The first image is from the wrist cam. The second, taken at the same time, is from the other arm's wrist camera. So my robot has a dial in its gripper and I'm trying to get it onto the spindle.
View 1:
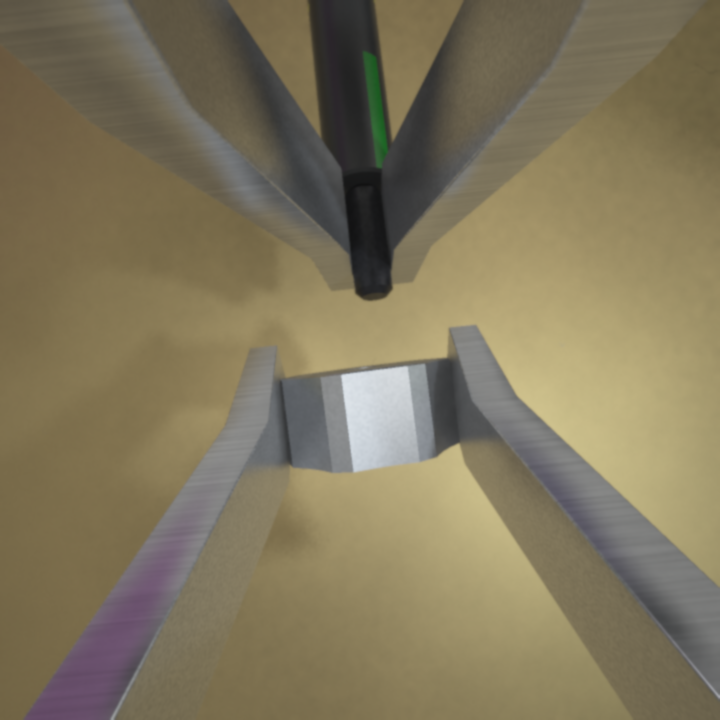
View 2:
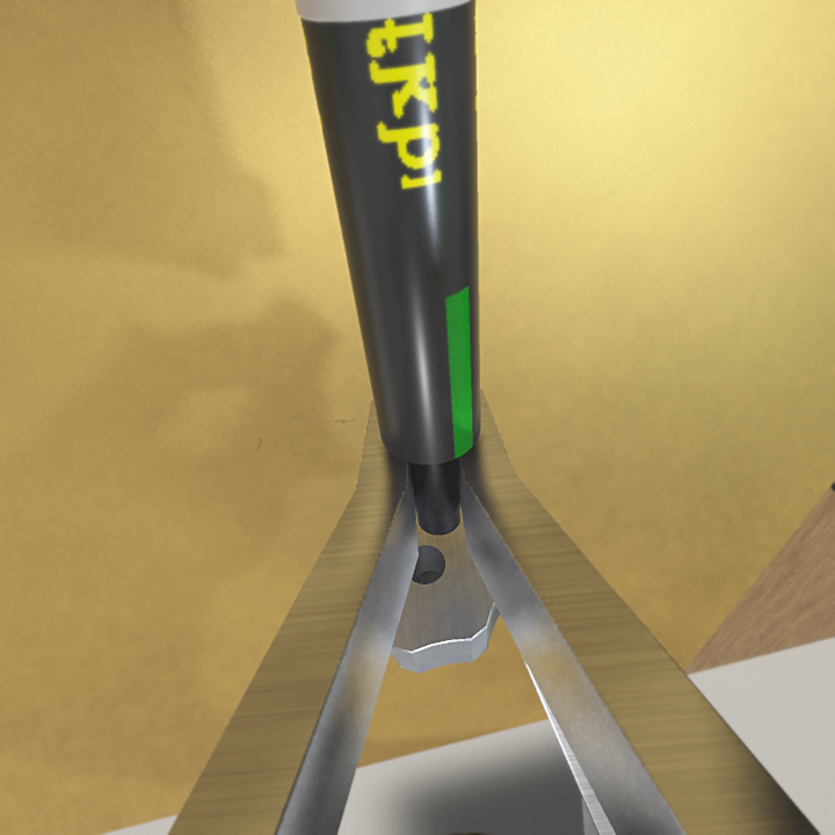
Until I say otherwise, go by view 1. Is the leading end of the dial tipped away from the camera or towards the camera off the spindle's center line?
towards
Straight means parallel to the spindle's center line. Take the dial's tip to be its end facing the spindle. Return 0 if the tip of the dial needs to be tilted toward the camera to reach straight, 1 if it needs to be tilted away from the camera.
1
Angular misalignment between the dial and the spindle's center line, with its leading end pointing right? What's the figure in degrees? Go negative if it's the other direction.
-1
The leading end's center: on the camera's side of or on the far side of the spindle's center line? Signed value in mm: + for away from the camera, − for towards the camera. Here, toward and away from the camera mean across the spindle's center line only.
+0.1
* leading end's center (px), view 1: (363, 367)
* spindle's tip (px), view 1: (374, 297)
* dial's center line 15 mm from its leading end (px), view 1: (373, 441)
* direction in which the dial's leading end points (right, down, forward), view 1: [-0.13, -0.99, -0.01]
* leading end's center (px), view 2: (425, 564)
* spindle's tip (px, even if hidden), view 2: (439, 521)
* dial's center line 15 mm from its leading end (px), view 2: (430, 590)
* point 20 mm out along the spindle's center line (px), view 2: (445, 578)
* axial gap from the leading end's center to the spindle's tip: 14.3 mm
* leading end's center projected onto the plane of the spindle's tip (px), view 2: (418, 522)
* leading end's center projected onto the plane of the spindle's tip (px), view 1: (356, 299)
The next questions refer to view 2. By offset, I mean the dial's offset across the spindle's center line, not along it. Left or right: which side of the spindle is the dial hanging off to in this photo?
left
